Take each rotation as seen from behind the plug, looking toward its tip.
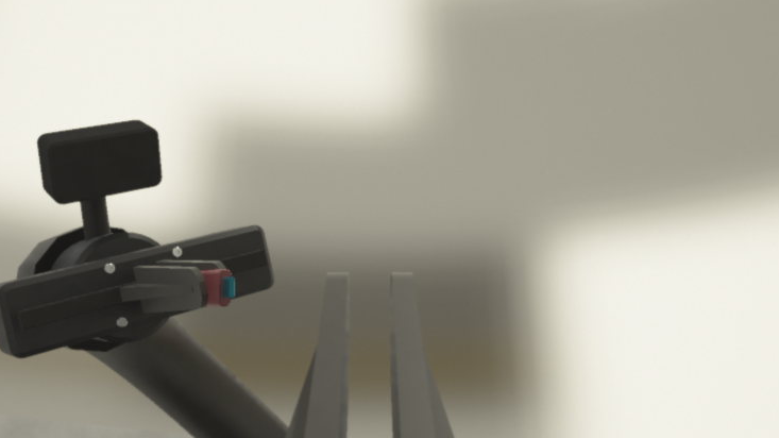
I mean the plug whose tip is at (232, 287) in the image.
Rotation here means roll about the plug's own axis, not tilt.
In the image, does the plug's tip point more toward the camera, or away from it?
toward
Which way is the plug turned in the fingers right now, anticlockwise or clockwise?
anticlockwise
